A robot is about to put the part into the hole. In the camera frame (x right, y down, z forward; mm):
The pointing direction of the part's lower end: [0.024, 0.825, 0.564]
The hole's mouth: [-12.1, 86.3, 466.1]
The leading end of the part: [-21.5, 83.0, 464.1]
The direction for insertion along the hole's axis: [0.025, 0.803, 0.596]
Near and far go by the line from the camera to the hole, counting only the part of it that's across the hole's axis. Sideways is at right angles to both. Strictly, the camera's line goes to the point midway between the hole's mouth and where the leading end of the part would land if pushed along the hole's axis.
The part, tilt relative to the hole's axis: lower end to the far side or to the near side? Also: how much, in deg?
near side, 2 degrees
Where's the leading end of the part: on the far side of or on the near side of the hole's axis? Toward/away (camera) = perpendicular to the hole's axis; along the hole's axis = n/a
far side
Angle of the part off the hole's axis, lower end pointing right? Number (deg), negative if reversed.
0
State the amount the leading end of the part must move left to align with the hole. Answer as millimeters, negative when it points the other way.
-9
